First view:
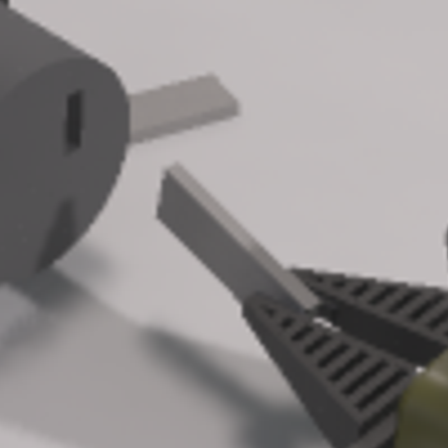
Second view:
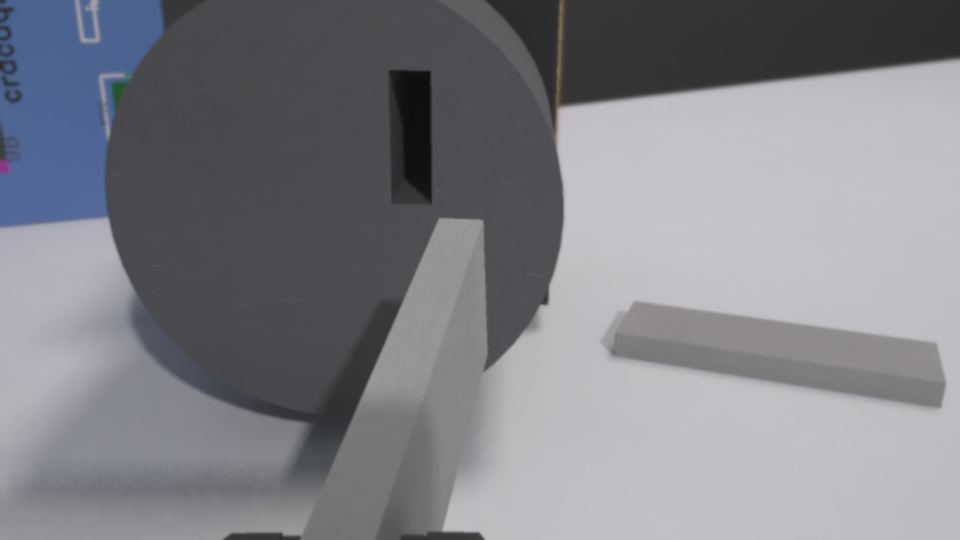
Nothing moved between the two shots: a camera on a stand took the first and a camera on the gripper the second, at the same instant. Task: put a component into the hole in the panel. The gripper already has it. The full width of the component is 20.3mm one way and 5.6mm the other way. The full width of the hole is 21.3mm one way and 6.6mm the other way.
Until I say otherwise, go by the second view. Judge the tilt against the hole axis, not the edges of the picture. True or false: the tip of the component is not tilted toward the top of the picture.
False

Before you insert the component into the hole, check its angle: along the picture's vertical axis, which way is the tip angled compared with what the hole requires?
Up

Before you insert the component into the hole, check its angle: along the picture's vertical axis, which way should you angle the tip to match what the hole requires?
Down

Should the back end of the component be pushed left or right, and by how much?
Right, 6°

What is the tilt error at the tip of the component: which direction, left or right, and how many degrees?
Right, 6°

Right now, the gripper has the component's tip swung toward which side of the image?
Right

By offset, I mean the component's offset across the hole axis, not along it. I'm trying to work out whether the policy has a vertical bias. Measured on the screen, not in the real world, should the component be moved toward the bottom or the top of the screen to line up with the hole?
Top

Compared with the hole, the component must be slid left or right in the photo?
Left

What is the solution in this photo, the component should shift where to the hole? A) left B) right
A
